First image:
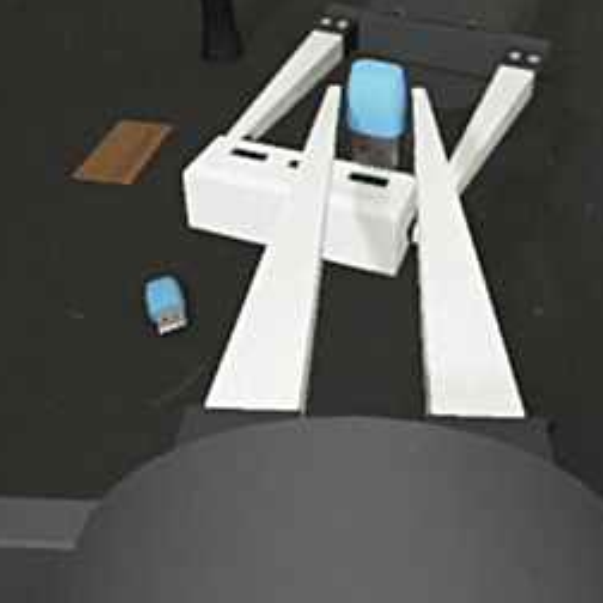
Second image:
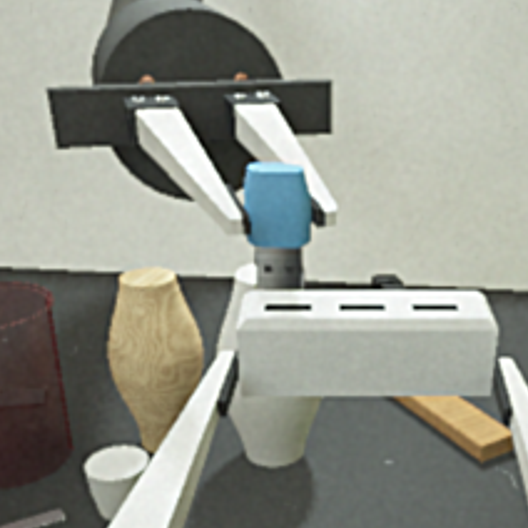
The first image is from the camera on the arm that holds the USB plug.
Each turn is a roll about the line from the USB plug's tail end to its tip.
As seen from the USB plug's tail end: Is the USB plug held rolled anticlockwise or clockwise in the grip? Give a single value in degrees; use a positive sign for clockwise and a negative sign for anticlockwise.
19
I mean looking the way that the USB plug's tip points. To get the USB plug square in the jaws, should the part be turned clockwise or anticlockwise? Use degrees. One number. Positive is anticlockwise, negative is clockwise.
19
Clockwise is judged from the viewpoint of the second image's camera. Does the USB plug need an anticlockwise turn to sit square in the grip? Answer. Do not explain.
Yes
